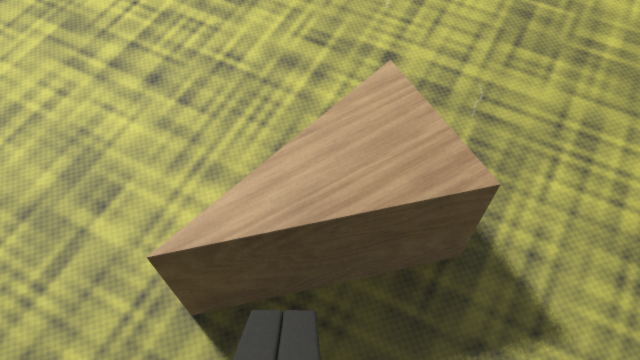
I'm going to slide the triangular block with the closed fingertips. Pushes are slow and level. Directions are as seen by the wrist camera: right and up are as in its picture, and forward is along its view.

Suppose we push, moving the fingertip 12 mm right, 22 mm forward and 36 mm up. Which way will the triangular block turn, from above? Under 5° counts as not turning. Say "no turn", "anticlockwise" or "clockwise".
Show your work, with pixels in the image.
The push goes from [284, 338] to [334, 183].
In the image, it goes mostly up.
The center of mass is at [349, 201]. Projected to the push's height, it's at [351, 187].
The push's line passes left of the center of mass.
Pushing up, left of the center of mass, turns it clockwise.
Answer: clockwise
